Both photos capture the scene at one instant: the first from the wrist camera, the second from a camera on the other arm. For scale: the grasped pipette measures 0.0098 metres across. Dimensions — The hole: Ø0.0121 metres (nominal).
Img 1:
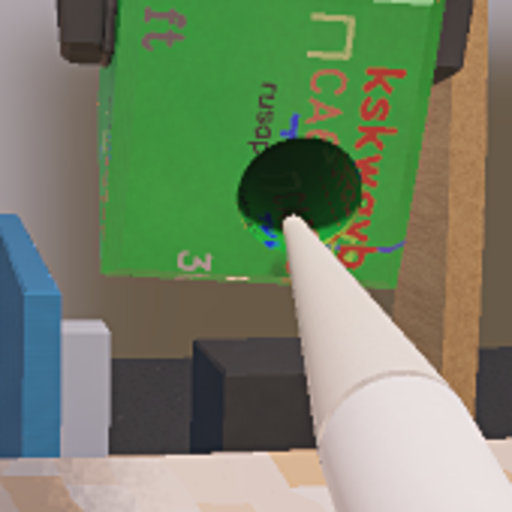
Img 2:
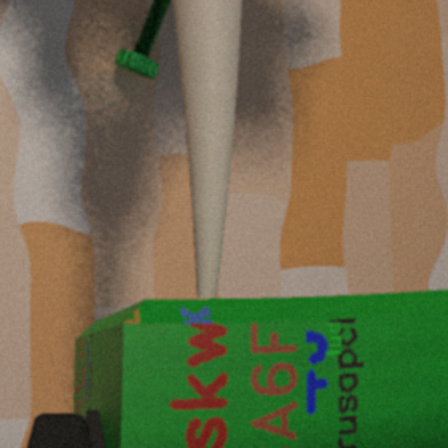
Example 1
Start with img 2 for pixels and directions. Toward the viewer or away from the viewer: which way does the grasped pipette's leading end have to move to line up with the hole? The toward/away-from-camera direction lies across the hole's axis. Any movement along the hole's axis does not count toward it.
toward
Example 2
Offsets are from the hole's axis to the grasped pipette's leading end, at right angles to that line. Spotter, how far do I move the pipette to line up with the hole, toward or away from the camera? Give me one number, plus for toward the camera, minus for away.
+2 mm
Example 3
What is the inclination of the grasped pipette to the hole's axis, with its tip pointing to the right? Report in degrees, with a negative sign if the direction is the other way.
-3
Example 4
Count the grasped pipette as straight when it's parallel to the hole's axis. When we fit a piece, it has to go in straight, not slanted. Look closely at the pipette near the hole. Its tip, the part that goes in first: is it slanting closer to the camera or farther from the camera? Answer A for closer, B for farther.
B
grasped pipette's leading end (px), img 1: x=293, y=225
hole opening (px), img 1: x=300, y=195
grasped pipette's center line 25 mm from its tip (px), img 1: x=340, y=326
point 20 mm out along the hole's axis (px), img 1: x=334, y=301
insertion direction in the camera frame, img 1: [0.02, -0.39, 0.92]
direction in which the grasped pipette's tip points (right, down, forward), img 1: [0.02, -0.24, 0.97]
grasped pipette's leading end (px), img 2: x=206, y=297
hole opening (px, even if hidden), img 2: x=205, y=316
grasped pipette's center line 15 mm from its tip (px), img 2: x=209, y=147
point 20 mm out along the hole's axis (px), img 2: x=200, y=119
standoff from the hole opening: 2 mm
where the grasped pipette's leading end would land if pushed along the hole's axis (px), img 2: x=206, y=318
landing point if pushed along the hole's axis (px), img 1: x=290, y=215
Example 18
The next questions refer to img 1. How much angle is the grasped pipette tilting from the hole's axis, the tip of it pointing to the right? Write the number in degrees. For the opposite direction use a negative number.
-3
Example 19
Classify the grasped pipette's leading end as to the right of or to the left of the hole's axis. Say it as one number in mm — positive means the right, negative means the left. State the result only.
-2
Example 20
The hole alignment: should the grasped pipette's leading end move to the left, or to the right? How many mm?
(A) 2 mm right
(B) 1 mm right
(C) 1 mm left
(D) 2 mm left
A
